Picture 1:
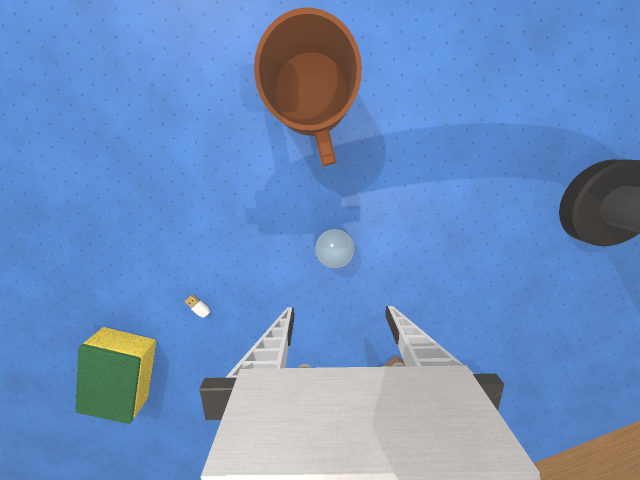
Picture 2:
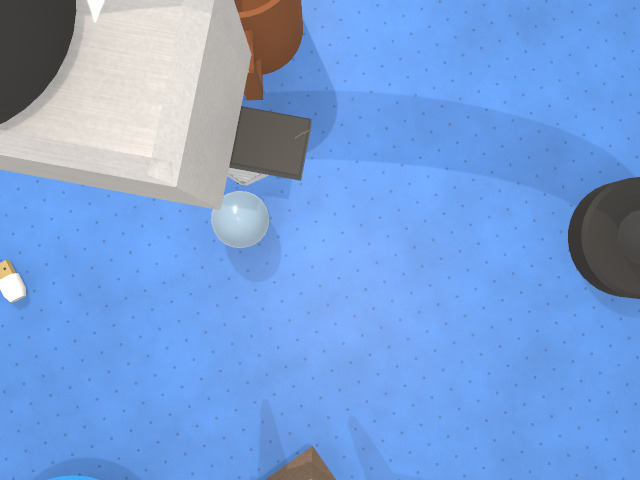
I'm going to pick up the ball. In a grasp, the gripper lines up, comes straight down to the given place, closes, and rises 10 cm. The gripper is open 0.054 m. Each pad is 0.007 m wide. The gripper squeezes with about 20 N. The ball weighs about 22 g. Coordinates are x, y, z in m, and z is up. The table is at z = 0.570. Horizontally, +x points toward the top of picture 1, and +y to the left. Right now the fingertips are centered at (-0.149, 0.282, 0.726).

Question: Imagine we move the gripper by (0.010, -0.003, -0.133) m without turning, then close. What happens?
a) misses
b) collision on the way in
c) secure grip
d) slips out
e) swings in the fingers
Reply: d
